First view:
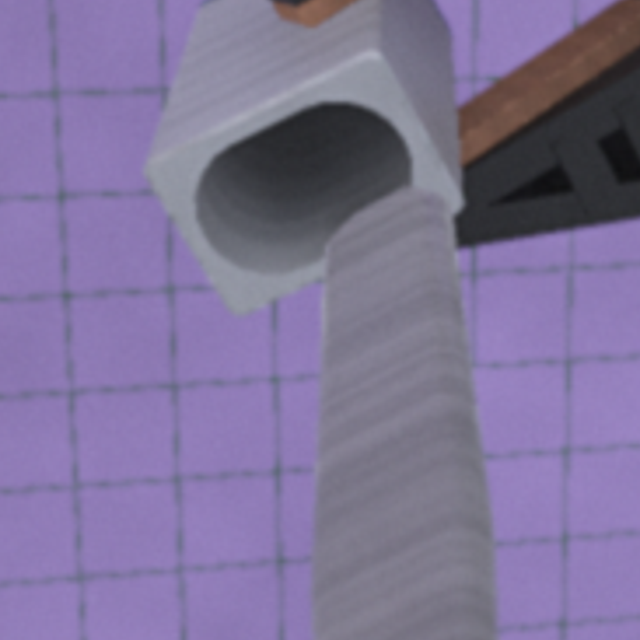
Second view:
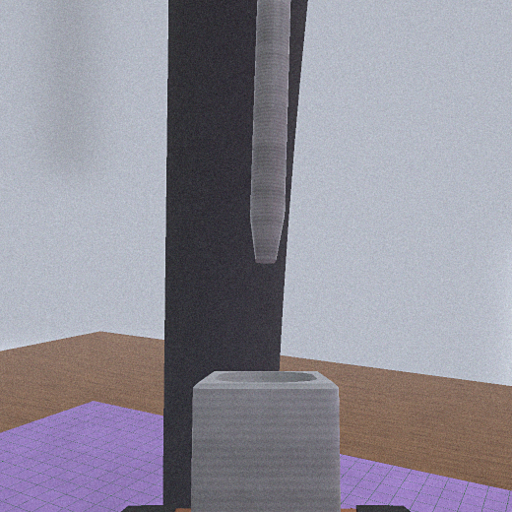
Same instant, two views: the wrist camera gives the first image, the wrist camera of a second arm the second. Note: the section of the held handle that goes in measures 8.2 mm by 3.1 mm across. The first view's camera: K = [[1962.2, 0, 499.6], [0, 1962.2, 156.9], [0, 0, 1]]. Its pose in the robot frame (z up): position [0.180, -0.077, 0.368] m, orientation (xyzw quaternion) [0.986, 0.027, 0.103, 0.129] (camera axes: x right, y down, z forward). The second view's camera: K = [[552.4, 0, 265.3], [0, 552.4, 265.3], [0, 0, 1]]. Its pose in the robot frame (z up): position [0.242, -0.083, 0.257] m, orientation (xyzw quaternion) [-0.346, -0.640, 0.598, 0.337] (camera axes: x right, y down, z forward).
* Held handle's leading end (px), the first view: (387, 212)
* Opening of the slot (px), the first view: (304, 189)
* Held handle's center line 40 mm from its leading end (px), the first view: (401, 539)
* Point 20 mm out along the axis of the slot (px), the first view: (286, 320)
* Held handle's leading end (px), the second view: (265, 261)
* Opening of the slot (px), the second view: (265, 376)
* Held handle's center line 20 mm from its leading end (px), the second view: (271, 56)
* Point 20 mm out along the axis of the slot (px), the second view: (265, 187)
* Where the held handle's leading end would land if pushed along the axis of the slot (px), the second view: (265, 381)
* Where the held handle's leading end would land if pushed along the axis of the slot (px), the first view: (389, 147)

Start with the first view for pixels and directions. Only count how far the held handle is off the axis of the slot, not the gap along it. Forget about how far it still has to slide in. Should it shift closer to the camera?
No

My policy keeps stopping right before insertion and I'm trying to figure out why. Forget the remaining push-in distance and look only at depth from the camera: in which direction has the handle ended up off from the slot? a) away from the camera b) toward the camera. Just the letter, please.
b

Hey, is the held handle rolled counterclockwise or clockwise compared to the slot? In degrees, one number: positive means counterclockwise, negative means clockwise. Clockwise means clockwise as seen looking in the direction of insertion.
1.1

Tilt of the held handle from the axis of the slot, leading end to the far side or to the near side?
Far side

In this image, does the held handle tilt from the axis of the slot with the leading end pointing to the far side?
Yes

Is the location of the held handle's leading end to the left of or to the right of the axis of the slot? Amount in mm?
Right, 5 mm

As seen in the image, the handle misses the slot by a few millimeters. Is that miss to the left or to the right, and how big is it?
To the right, 5 mm

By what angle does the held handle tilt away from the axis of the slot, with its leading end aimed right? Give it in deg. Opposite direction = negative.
-1.2

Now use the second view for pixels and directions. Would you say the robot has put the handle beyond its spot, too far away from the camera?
No

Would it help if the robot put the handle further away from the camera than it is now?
Yes
